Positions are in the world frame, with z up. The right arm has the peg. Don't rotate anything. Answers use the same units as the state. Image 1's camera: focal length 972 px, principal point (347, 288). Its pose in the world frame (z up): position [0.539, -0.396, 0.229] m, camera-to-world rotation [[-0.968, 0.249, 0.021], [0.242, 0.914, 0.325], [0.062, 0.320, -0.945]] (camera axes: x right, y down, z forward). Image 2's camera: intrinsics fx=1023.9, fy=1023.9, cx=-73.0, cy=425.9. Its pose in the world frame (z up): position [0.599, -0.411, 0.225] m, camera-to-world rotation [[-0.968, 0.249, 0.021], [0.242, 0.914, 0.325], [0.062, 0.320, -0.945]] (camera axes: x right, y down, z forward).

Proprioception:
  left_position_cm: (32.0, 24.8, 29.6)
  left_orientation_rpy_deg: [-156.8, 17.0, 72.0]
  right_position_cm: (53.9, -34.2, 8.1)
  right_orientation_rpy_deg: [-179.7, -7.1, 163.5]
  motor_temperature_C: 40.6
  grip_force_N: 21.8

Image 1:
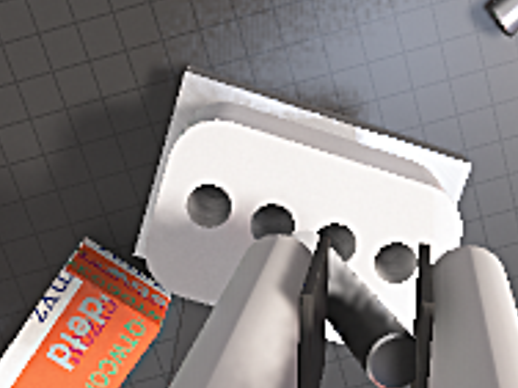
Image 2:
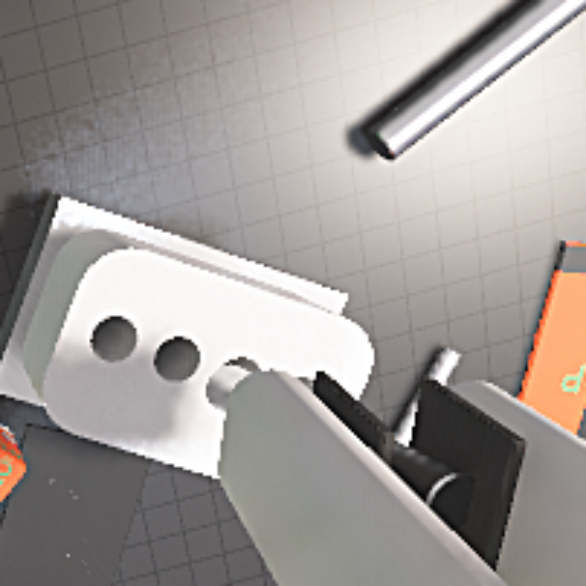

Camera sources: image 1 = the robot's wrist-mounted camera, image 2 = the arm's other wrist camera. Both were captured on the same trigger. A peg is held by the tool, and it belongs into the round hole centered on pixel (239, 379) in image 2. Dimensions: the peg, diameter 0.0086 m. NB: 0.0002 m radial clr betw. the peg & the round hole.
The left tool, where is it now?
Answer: (32.0, 24.8, 29.6)
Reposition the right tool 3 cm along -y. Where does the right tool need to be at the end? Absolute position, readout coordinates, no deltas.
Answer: (53.9, -37.2, 8.1)
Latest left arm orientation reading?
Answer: [-156.8, 17.0, 72.0]
